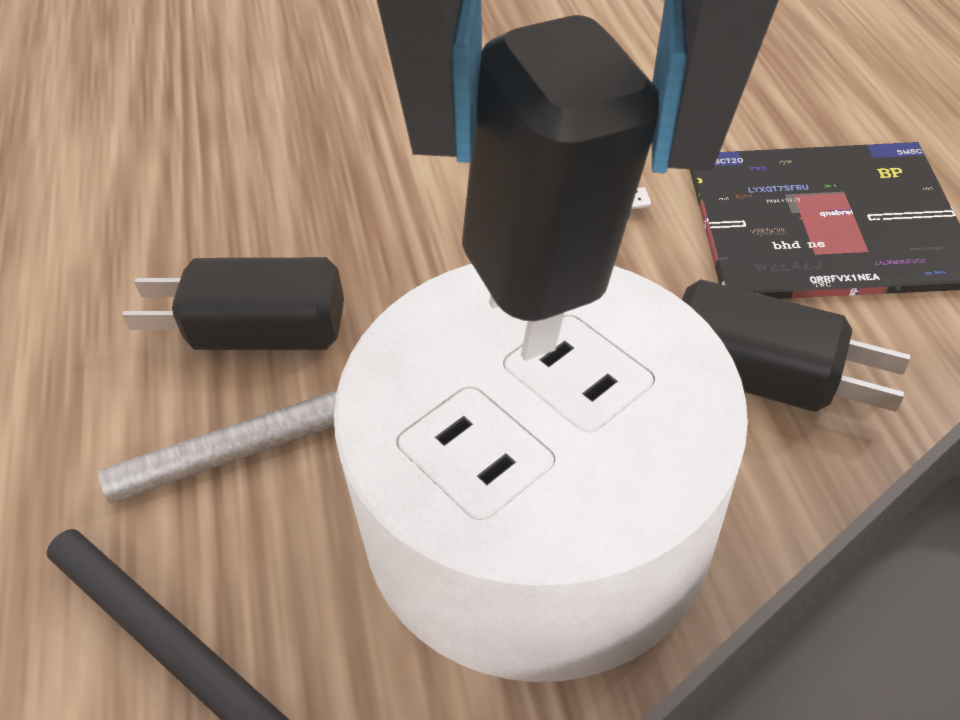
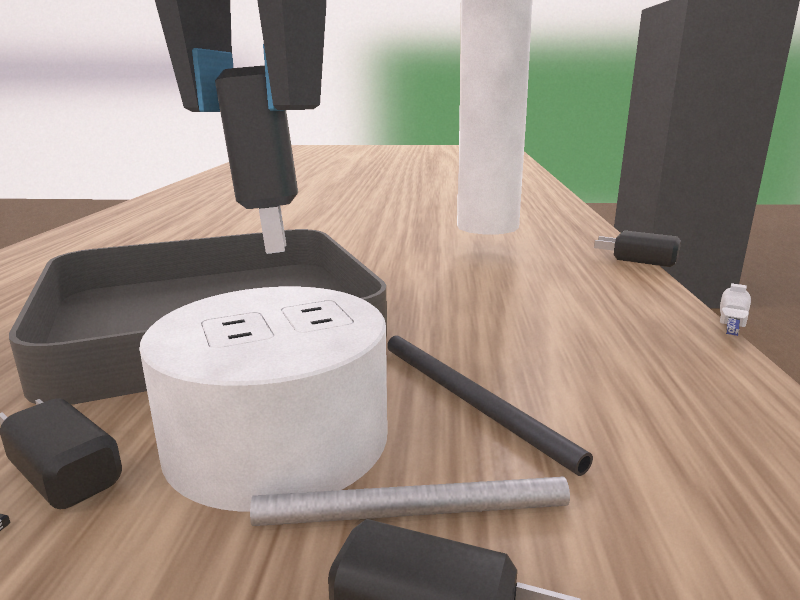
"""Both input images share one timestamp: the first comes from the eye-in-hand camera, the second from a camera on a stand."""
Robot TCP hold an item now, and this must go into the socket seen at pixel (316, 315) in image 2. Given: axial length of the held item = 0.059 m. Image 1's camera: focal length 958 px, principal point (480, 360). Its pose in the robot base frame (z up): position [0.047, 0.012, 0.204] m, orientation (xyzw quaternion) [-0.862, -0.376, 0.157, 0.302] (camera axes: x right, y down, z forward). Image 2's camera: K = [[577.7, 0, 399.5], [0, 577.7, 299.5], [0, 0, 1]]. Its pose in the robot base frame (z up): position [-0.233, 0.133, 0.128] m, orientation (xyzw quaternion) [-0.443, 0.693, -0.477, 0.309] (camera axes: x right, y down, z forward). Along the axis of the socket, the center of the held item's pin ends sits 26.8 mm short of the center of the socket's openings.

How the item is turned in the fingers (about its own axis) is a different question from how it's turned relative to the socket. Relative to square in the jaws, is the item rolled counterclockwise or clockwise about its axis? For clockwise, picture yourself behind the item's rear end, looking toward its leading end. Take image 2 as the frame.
counterclockwise
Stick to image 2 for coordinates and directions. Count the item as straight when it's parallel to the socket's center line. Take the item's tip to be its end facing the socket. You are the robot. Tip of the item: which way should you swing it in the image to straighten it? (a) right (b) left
b
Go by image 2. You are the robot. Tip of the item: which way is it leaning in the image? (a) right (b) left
a
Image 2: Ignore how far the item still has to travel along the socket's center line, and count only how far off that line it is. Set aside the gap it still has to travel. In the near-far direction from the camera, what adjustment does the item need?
Move it farther from the camera.
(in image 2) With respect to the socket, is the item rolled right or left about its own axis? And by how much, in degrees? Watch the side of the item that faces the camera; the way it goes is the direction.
15.7 degrees left
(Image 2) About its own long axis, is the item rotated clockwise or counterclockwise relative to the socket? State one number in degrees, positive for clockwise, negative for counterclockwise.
+15.7
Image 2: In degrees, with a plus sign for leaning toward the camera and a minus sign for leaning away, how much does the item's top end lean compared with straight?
-7.2°
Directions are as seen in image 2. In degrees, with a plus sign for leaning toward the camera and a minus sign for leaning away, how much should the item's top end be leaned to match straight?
+7.2°
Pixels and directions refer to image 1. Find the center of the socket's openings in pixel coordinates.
(474, 449)
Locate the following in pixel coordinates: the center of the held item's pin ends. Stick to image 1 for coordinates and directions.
(521, 327)
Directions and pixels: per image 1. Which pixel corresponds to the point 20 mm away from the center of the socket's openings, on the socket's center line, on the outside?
(469, 387)
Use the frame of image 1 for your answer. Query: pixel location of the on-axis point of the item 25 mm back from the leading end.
(539, 233)
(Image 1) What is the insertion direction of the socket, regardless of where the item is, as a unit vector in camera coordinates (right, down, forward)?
[0.04, 0.64, 0.77]
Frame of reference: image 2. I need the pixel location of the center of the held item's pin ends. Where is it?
(276, 249)
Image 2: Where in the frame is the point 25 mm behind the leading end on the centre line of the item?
(265, 177)
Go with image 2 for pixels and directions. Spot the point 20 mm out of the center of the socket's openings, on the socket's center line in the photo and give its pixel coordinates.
(313, 264)
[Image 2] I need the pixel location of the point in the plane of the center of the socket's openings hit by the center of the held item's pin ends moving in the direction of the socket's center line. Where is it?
(282, 320)
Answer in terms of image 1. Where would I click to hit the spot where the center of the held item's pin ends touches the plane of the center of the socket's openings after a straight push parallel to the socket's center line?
(522, 415)
